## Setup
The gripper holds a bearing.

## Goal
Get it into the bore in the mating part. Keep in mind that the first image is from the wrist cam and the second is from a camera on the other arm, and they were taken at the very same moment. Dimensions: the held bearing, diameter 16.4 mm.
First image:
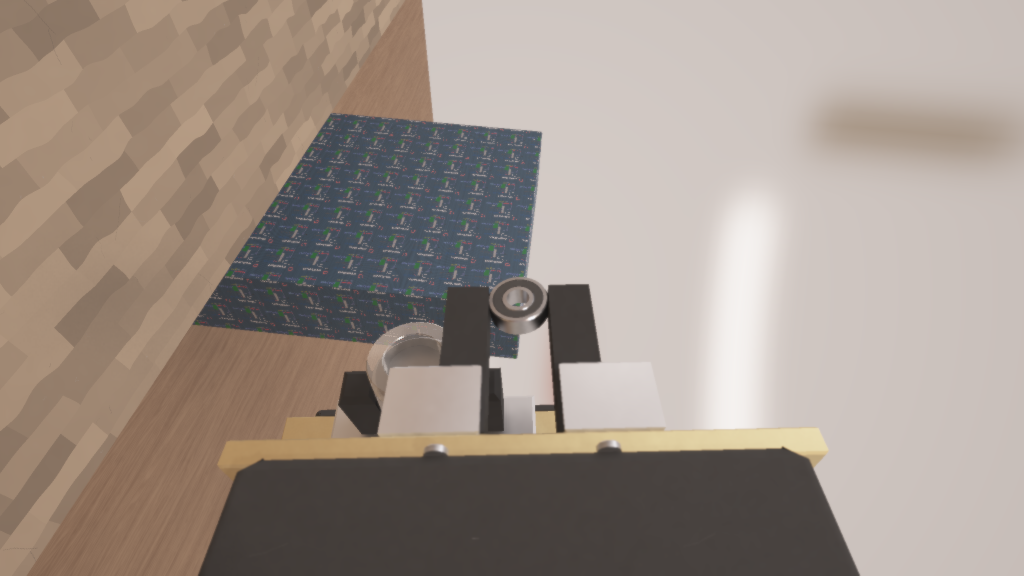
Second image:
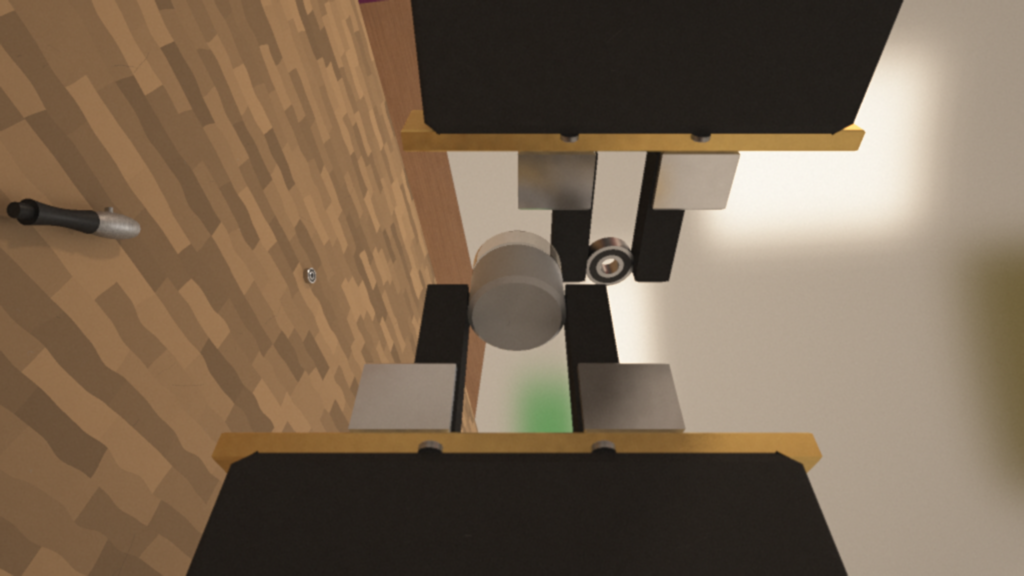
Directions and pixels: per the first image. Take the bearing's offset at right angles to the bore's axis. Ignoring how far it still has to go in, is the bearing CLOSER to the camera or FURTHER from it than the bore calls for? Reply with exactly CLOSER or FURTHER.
FURTHER

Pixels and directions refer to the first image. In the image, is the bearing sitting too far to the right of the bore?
Yes

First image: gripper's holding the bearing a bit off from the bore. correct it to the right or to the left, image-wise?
to the left

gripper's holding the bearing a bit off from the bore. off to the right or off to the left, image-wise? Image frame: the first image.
to the right

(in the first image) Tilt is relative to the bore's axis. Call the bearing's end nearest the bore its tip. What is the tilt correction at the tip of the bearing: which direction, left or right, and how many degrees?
Left, 4°

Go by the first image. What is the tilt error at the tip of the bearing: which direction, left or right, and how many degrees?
Right, 4°

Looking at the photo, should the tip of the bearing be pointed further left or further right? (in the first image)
It should be pointed further left.
